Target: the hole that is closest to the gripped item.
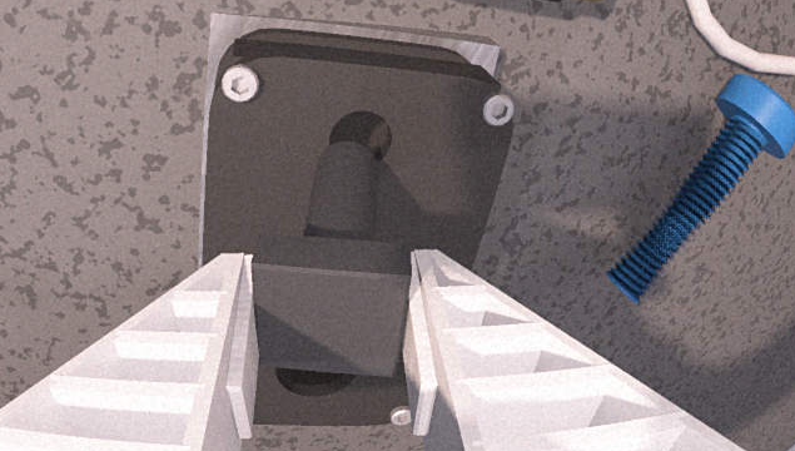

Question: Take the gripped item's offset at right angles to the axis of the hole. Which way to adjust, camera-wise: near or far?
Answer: Near.

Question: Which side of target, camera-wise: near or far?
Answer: Far.

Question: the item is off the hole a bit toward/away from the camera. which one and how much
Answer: away, 4.4 mm

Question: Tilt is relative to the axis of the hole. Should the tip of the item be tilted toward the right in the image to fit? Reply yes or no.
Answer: no

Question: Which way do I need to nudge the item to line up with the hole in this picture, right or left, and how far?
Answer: Right, 4.2 mm
